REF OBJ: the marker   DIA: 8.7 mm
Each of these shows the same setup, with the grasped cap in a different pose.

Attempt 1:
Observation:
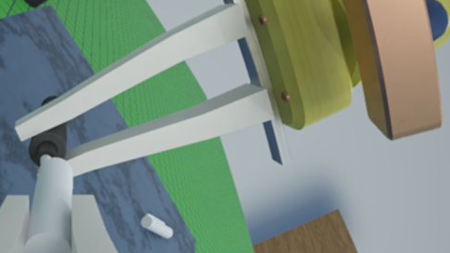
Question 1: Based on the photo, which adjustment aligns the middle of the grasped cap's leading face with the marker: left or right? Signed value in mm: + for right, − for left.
-4.1

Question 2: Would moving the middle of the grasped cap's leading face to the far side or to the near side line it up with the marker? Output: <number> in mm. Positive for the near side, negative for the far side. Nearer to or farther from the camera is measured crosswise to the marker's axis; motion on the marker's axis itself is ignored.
1.5

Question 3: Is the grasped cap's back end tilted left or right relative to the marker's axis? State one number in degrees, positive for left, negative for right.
0

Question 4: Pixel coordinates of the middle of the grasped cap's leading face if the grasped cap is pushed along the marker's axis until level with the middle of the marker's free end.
(55, 173)

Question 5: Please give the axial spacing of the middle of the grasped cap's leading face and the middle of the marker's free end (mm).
0.4

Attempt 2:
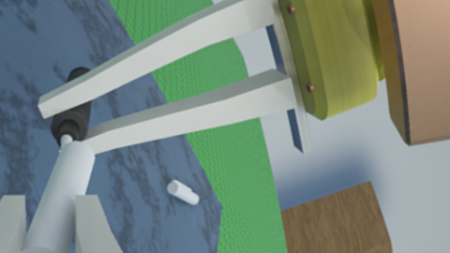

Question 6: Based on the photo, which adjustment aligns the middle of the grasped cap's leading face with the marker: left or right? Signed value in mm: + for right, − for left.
-5.1

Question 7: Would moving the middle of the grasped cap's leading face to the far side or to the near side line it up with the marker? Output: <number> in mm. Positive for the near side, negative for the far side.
-1.6

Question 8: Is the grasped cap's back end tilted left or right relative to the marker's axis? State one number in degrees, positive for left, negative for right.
4

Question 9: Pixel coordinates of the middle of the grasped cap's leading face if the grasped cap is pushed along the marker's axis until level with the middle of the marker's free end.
(78, 147)

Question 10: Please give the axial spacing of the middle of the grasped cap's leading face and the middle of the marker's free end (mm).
8.1

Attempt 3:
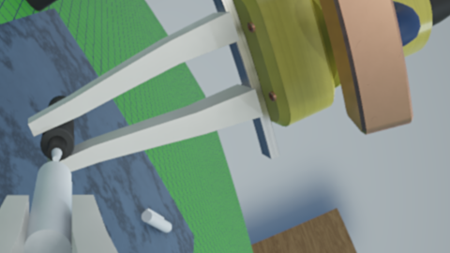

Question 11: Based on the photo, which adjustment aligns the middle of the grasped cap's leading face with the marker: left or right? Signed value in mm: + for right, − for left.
0.0

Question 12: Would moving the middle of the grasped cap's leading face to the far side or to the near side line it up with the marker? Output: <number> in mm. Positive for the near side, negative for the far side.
0.0

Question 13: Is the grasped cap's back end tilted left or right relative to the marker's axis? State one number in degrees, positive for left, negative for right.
0

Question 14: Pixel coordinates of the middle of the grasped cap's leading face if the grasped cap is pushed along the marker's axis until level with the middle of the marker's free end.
(56, 159)

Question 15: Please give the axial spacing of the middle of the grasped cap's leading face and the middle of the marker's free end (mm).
21.0

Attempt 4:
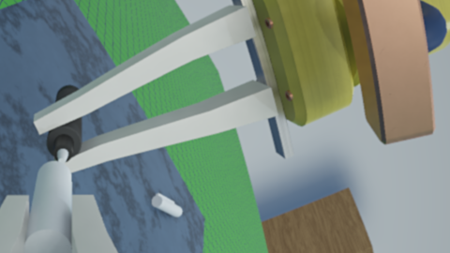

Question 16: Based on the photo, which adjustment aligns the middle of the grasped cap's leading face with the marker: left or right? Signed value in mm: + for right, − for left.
2.0

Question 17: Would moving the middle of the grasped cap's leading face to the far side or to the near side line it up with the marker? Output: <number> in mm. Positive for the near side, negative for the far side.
0.7

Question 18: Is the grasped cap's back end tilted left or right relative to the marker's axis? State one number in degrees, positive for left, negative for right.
-1

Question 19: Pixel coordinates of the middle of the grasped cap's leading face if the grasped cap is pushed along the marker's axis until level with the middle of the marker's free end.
(56, 162)

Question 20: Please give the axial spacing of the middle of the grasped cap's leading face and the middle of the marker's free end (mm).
14.3

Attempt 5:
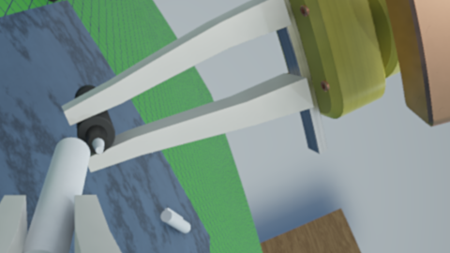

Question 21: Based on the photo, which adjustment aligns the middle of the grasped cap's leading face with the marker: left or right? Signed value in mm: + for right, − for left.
9.5

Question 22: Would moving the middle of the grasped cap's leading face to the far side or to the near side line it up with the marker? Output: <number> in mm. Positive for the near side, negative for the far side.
-1.2

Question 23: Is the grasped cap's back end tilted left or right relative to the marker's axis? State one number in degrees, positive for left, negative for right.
10

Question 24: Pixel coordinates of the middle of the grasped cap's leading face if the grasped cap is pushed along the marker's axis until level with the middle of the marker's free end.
(72, 150)

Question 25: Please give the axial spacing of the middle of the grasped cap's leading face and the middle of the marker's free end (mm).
2.4

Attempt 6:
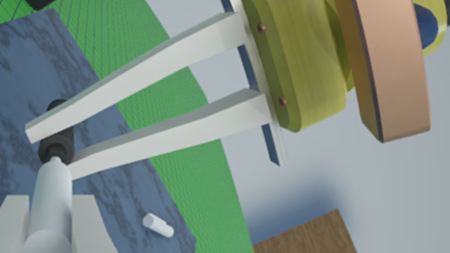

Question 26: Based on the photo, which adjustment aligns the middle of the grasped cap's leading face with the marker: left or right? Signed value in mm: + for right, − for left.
-0.2

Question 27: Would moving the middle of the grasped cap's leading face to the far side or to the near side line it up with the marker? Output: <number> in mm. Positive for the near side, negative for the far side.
0.0

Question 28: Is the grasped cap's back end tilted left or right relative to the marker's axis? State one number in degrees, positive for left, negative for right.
0

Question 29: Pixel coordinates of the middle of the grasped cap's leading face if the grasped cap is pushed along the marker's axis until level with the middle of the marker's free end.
(55, 168)

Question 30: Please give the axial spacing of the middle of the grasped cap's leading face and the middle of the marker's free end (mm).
9.1

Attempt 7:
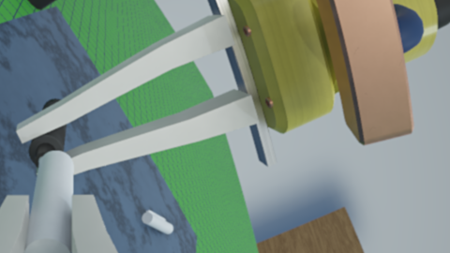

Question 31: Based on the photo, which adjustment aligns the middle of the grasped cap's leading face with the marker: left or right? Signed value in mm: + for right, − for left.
-5.0

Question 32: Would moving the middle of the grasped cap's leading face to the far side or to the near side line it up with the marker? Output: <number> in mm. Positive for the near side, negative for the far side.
-7.6

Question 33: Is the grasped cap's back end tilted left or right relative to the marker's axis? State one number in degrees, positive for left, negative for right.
-1

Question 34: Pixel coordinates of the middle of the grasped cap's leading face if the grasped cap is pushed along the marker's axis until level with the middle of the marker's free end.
(58, 152)

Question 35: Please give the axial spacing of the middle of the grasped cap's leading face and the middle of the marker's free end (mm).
16.0

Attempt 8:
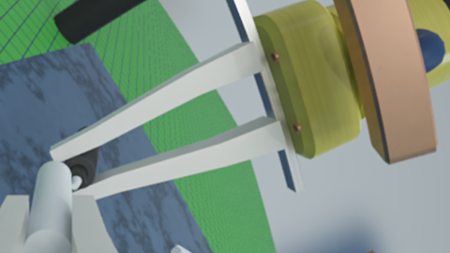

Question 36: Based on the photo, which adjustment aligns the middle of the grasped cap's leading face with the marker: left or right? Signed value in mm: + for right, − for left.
8.5

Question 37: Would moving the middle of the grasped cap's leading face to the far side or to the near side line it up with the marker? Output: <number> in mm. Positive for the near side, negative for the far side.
-6.5

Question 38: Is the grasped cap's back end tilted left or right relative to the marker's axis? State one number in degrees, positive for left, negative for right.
-6

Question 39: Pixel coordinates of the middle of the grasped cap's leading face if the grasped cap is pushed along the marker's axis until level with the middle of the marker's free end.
(59, 164)

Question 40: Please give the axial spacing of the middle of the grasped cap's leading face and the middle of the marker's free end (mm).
18.3
